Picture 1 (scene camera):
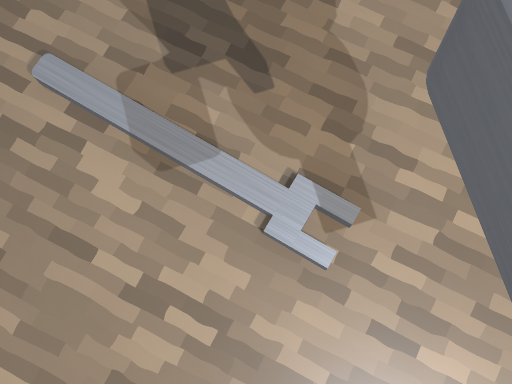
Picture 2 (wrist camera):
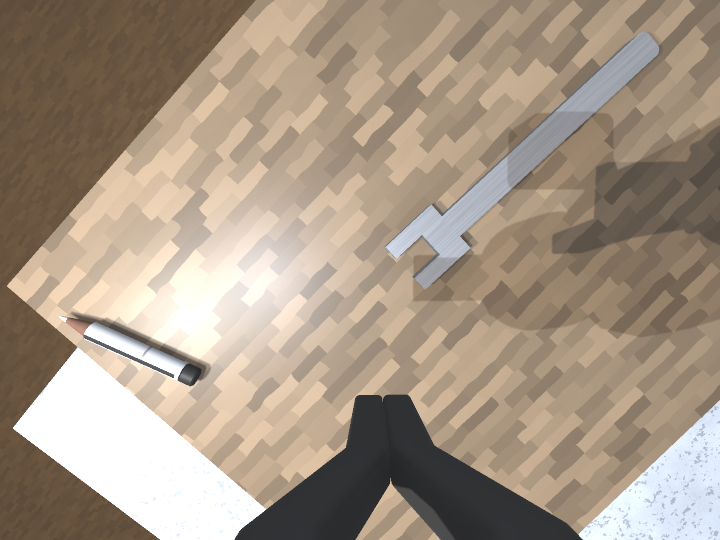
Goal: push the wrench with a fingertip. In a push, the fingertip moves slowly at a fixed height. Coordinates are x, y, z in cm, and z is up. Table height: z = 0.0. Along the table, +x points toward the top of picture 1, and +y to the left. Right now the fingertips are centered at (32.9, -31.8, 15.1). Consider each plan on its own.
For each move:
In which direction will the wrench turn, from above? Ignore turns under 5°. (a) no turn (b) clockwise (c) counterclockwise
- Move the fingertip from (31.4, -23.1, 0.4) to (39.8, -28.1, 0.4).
c
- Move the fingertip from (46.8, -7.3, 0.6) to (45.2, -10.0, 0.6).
a
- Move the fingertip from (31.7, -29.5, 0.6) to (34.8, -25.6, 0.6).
a
